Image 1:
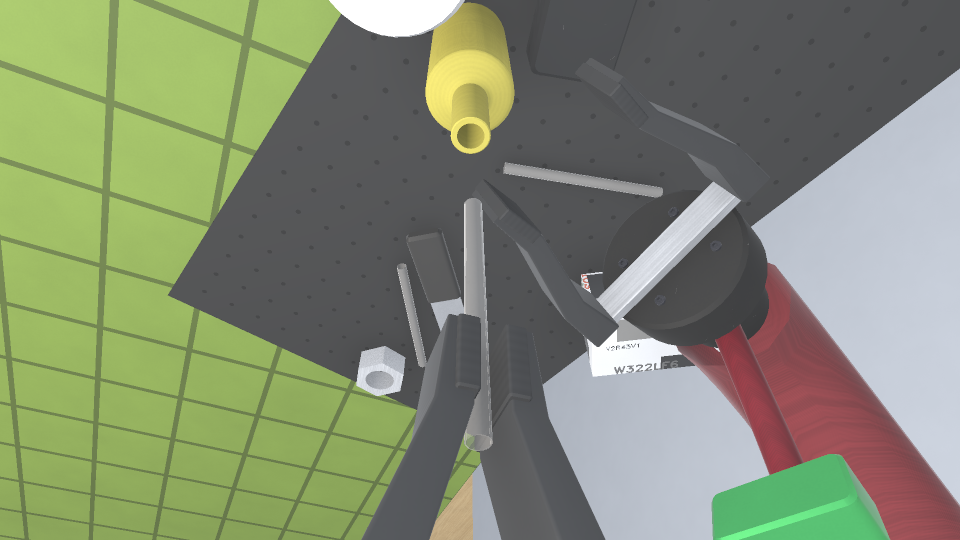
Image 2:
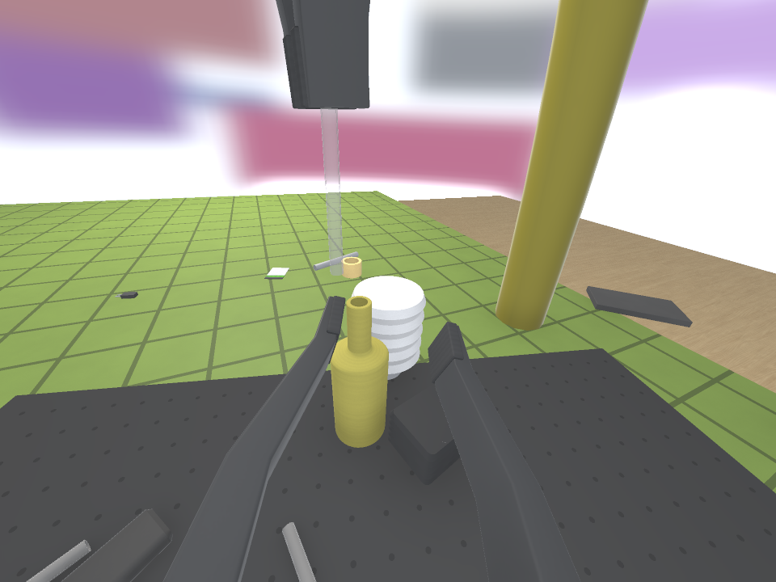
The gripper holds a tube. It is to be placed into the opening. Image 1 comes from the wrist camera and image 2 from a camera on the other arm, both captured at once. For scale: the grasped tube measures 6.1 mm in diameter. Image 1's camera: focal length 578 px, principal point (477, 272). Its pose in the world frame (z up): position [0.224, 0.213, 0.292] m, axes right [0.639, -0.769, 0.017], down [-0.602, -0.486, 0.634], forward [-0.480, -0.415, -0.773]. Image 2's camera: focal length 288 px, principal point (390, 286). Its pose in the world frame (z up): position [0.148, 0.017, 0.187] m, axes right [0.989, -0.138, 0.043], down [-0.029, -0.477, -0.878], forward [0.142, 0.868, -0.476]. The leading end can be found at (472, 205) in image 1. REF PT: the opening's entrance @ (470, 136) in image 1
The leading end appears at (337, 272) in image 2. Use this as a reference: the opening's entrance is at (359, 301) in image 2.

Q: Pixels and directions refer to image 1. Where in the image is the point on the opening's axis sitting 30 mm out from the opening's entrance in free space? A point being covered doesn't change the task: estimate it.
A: (471, 179)
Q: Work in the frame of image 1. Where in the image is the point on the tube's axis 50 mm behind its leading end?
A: (475, 305)
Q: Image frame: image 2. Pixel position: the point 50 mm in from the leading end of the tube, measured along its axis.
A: (331, 159)
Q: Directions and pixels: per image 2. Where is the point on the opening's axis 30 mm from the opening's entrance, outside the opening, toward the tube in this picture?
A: (358, 250)
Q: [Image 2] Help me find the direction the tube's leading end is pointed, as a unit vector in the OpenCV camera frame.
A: [-0.04, 0.88, 0.48]
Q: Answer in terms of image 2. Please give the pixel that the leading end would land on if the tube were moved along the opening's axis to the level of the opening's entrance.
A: (339, 312)
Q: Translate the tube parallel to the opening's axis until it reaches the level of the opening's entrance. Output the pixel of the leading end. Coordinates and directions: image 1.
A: (472, 172)
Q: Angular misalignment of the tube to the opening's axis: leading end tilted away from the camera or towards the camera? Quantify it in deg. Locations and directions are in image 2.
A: 0 degrees
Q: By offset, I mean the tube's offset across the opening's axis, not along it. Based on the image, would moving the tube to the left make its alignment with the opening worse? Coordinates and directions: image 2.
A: Yes
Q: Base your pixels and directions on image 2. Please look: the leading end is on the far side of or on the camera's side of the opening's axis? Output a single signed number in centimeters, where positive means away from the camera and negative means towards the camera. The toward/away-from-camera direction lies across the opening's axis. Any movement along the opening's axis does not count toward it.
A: -0.96
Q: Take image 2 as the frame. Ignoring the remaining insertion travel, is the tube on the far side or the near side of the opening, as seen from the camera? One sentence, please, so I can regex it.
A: It is on the near side.
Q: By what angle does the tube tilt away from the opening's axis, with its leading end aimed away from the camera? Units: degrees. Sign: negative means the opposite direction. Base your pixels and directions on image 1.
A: 0
